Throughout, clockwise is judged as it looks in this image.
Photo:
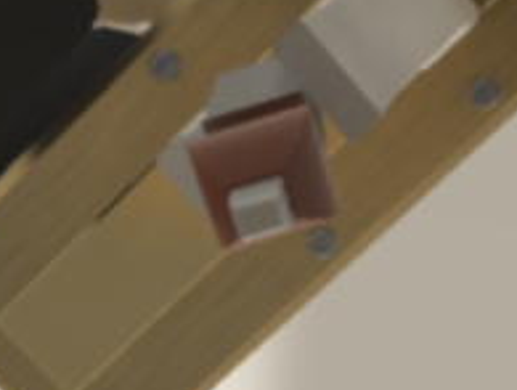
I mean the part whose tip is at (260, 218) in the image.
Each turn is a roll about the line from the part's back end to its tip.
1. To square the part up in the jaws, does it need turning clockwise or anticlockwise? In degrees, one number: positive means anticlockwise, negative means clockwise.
+25.8
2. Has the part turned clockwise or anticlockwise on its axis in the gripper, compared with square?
clockwise
